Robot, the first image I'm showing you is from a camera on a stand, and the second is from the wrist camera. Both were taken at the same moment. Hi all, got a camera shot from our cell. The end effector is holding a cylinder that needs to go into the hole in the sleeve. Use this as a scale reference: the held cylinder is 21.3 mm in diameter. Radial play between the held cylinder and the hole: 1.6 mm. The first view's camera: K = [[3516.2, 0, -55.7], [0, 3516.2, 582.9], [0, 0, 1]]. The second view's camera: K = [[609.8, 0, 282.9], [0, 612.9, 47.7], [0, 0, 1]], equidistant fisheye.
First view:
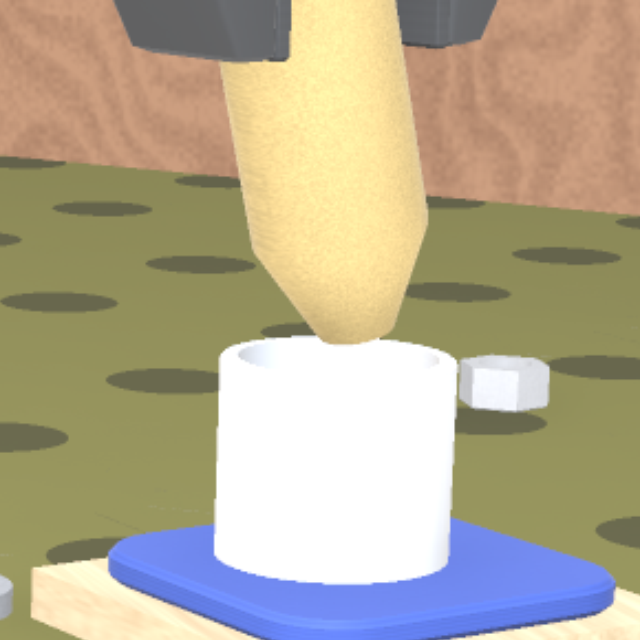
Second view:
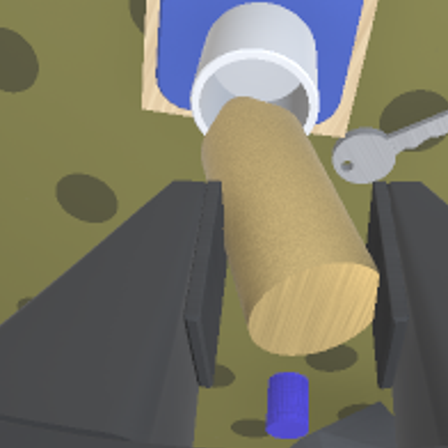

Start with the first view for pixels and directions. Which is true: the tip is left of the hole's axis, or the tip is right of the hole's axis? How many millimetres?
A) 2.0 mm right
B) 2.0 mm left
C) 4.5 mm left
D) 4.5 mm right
A
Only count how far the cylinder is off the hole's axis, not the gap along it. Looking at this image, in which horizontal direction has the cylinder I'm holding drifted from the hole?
To the right.
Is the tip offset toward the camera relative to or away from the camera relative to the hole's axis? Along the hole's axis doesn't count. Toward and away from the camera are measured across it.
away
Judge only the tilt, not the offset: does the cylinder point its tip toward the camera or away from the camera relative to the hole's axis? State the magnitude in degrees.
12.4 degrees away
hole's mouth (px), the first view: [338, 357]
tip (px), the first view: [356, 329]
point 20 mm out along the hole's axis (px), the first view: [344, 192]
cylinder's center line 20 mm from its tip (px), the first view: [330, 175]
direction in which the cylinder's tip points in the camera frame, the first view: [0.20, 0.88, 0.42]
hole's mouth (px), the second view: [254, 107]
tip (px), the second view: [240, 114]
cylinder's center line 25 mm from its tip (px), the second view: [268, 187]
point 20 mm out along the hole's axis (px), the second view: [247, 164]
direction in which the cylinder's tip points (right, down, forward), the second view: [-0.26, -0.44, 0.86]
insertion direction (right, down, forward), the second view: [0.02, -0.47, 0.88]
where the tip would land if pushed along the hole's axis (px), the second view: [241, 106]
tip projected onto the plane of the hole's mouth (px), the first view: [355, 354]
